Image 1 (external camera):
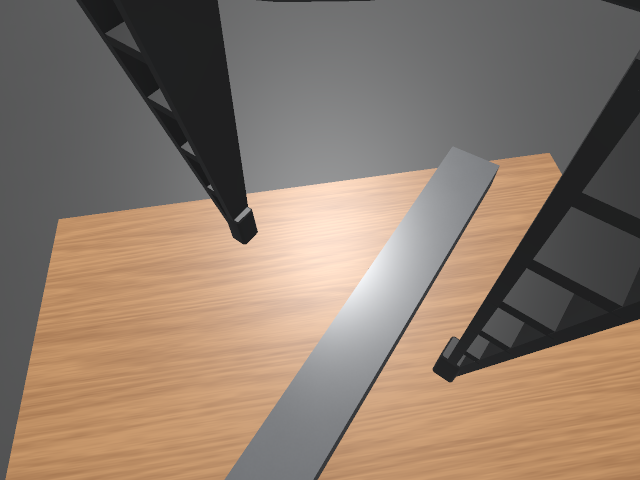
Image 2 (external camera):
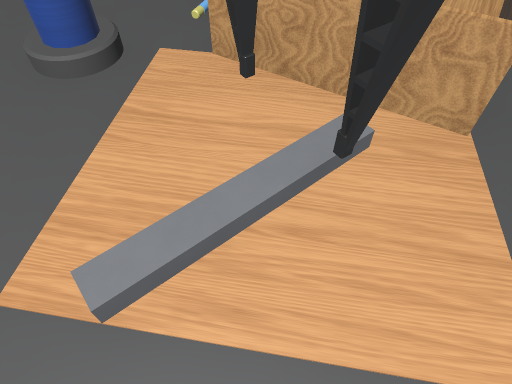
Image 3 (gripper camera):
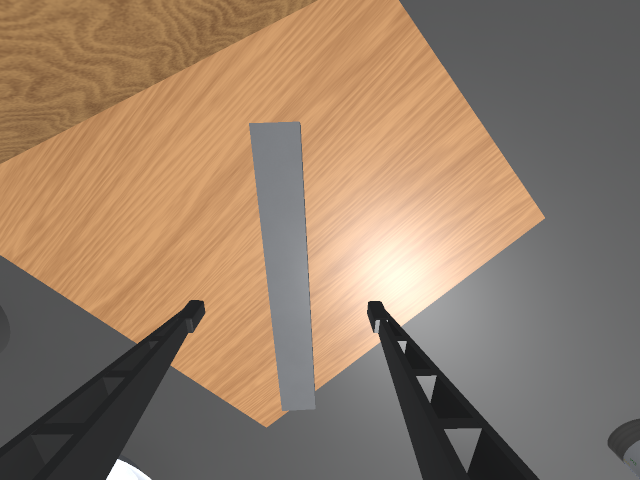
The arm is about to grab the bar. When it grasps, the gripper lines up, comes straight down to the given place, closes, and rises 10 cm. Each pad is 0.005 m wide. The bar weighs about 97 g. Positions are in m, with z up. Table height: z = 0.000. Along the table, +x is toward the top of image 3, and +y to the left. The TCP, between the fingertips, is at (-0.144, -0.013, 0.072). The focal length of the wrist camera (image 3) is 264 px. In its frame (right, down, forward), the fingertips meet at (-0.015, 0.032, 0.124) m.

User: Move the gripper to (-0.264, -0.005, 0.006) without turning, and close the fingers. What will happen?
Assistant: It's held firmly, and lifts cleanly.
